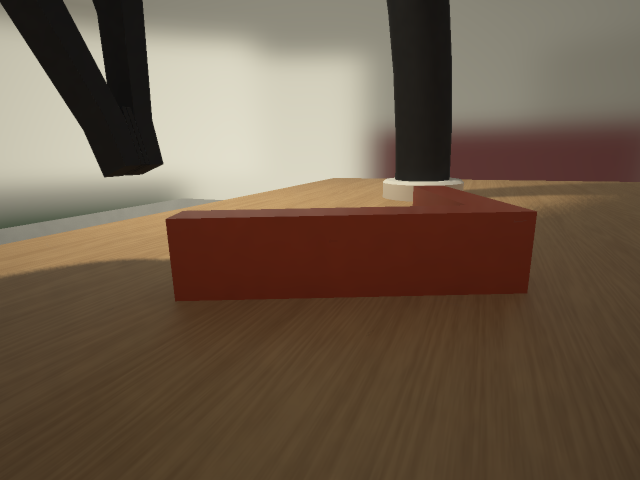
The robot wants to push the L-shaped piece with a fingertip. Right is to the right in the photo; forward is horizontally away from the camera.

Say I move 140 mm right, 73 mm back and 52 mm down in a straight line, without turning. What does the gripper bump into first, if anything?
The L-shaped piece
